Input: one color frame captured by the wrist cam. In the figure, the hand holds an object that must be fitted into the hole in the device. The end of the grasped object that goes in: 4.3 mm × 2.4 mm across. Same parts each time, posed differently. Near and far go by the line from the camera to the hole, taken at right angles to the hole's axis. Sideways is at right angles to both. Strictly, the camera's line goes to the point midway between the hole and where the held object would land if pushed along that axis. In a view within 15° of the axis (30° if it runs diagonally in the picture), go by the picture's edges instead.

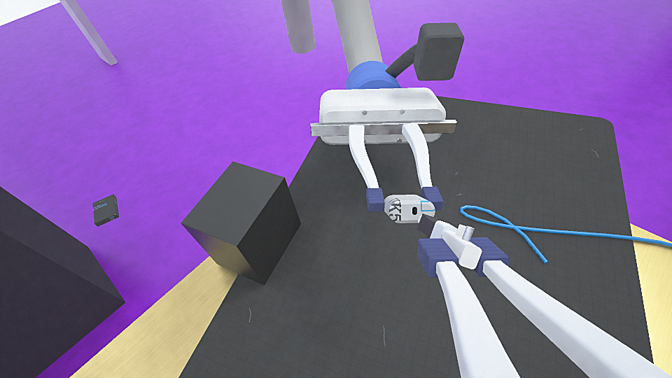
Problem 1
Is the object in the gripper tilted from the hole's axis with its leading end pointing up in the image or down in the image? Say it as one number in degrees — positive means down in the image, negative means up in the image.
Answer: 0
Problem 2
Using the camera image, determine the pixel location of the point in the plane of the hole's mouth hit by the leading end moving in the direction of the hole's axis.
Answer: (414, 214)

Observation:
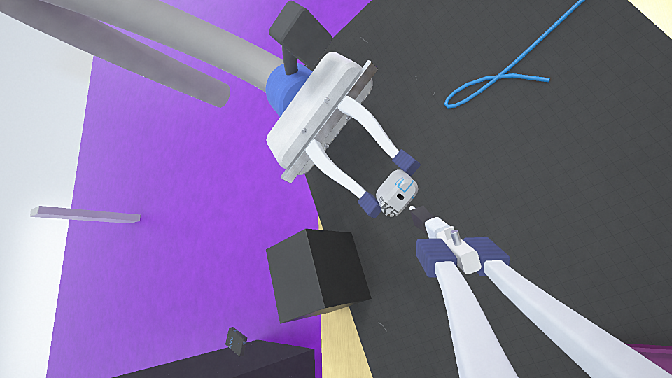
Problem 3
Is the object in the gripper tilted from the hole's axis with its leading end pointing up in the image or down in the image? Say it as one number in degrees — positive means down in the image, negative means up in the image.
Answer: +2
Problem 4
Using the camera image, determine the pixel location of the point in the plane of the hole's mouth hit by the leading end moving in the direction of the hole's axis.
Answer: (403, 197)

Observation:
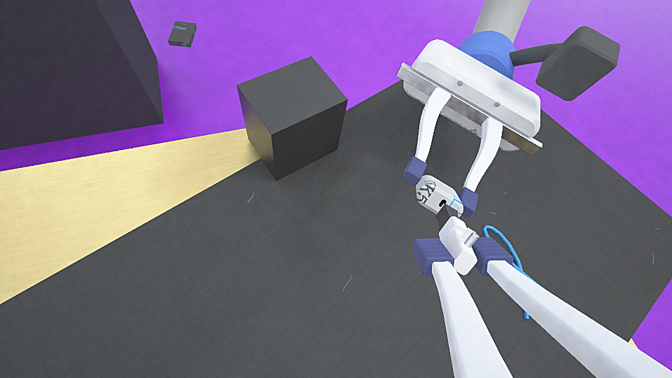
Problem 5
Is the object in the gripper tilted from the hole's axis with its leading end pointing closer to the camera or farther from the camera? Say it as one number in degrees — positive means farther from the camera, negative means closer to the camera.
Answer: 0
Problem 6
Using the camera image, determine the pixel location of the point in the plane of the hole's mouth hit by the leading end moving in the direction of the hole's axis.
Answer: (442, 203)

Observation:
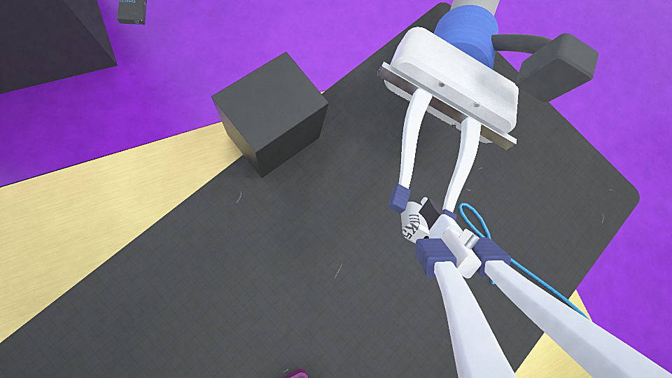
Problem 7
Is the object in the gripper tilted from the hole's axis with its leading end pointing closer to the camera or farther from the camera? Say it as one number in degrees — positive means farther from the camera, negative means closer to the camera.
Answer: +8
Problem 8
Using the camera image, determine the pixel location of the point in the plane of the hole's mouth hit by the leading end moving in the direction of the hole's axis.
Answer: (421, 189)

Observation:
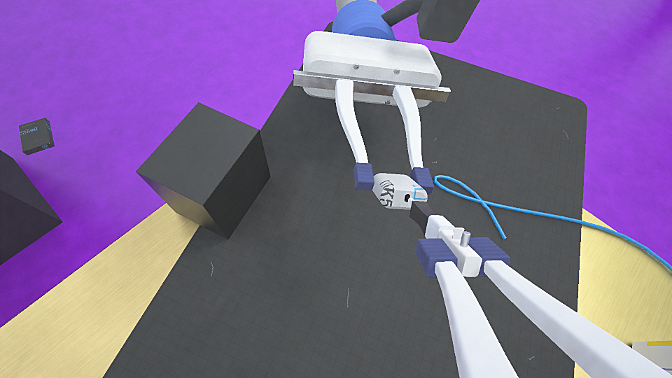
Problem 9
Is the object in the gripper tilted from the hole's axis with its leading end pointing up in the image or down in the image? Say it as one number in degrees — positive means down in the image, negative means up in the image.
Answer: 0
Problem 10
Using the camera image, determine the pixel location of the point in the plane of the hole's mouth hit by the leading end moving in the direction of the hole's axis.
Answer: (407, 198)
